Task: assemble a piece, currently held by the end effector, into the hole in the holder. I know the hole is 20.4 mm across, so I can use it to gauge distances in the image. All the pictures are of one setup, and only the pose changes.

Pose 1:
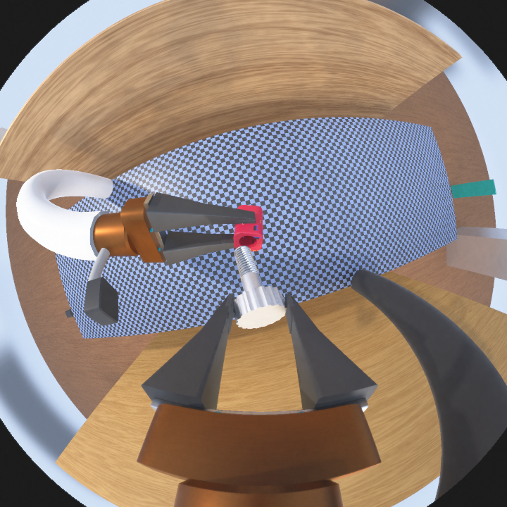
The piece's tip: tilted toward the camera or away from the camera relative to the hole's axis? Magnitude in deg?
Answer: 5 deg away

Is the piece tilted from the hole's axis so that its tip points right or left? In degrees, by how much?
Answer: 15 deg left

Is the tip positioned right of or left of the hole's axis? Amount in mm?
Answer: 6.0 mm left
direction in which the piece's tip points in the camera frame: [-0.26, -0.71, 0.65]

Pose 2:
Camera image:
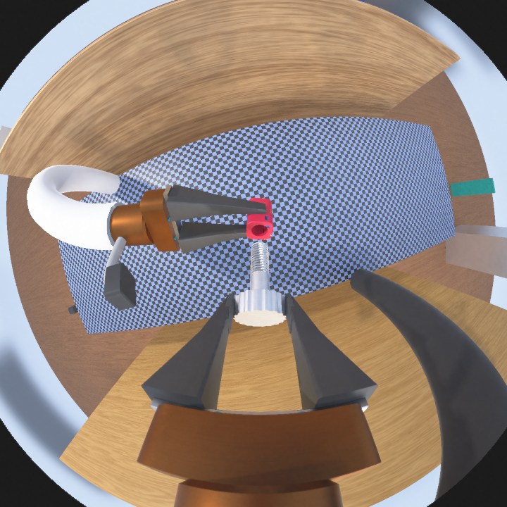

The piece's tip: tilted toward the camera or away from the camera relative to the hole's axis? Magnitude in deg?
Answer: 0 deg

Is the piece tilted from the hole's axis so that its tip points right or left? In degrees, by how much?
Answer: 0 deg

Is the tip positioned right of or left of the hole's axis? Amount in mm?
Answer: 0.0 mm
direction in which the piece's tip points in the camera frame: [0.01, -0.79, 0.62]

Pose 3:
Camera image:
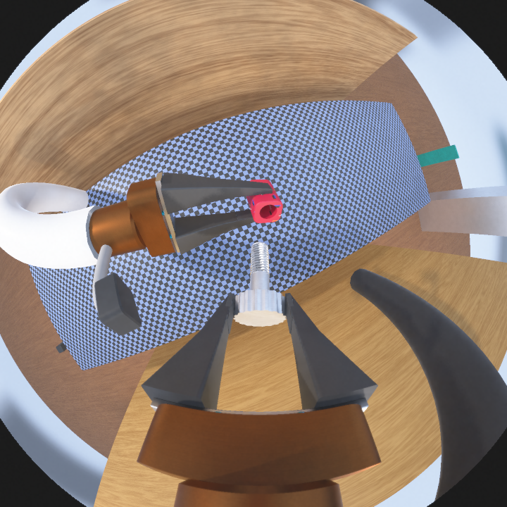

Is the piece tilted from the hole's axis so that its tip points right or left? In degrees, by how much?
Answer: 12 deg right

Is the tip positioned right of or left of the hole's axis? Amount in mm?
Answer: 22.7 mm left
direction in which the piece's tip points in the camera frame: [0.01, -0.79, 0.62]

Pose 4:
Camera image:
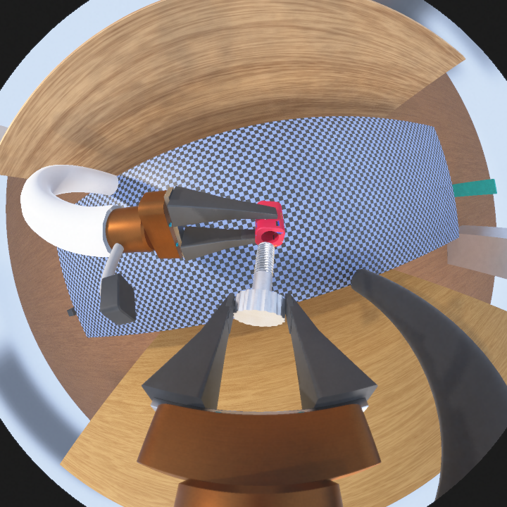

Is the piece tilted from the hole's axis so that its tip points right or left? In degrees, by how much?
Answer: 6 deg right

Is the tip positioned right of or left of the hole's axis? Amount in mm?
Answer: 4.9 mm left
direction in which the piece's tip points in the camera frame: [0.11, -0.79, 0.61]

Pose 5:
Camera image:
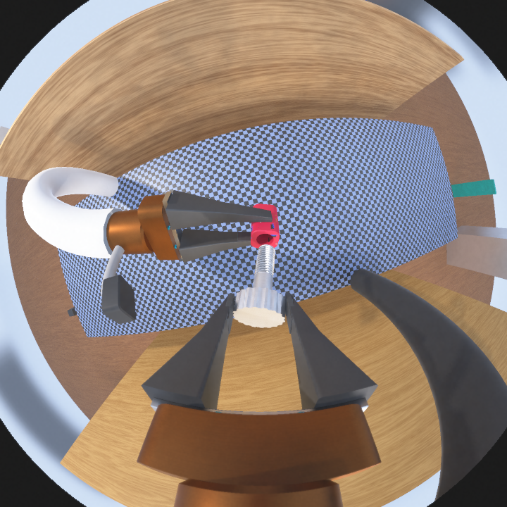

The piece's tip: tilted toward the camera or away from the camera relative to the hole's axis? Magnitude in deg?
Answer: 4 deg away

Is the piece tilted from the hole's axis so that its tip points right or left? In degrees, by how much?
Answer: 6 deg right

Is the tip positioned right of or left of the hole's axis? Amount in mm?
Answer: 1.6 mm right
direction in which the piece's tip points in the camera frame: [0.12, -0.74, 0.66]

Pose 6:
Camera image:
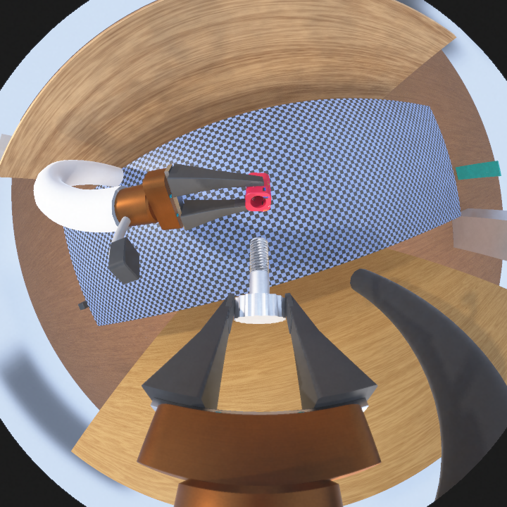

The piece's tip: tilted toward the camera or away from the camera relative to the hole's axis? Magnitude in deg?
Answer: 6 deg toward

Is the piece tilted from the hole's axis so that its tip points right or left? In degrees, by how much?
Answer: 0 deg

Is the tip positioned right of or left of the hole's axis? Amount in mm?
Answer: 0.6 mm right
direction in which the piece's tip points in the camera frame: [-0.01, -0.87, 0.49]

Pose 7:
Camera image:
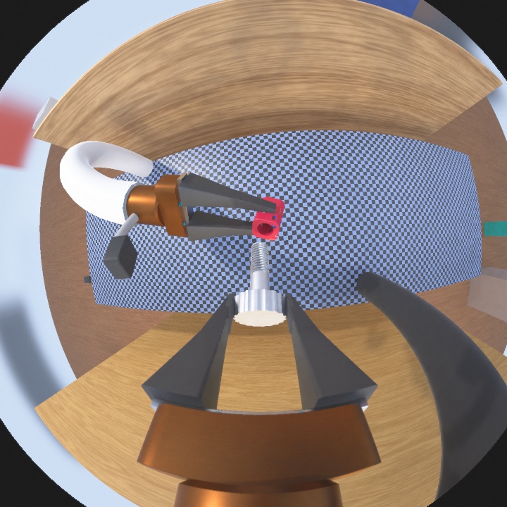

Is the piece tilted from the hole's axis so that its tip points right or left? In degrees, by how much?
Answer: 13 deg left

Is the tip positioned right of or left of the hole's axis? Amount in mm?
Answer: 0.2 mm left
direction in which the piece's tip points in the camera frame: [0.01, -0.79, 0.62]

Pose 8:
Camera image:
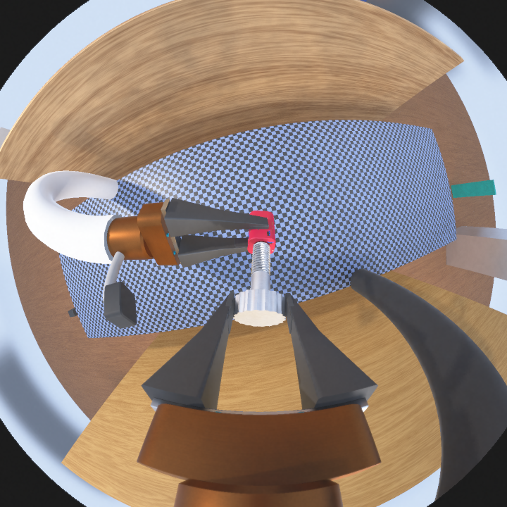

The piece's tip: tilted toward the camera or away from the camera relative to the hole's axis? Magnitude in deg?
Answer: 0 deg

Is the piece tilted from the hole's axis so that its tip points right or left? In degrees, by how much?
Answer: 2 deg right

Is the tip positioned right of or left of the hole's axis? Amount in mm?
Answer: 0.1 mm left
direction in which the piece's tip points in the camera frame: [0.03, -0.79, 0.62]
